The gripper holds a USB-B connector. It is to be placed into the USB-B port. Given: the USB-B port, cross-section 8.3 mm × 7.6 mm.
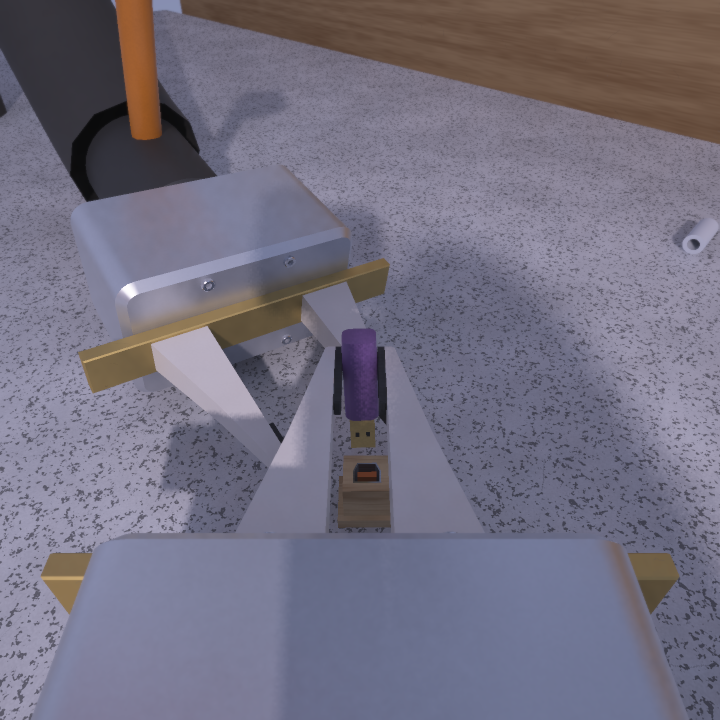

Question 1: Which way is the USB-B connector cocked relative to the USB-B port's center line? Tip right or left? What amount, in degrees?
right, 1°
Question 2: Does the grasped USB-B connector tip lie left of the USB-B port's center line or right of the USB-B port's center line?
left
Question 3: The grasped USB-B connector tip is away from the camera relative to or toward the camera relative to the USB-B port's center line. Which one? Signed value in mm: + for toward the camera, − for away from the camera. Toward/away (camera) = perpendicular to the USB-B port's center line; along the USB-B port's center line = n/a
-7
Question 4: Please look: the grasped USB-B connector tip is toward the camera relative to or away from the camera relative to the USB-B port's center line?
away
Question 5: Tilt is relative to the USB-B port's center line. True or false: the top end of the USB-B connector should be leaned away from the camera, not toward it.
False
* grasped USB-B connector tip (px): (363, 441)
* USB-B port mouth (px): (366, 472)
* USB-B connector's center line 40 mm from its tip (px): (358, 336)
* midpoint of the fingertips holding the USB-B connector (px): (360, 352)
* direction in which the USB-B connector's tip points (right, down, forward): [0.04, 0.86, 0.51]
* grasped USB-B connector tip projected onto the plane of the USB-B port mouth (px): (363, 457)
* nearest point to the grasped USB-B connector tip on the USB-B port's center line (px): (366, 456)
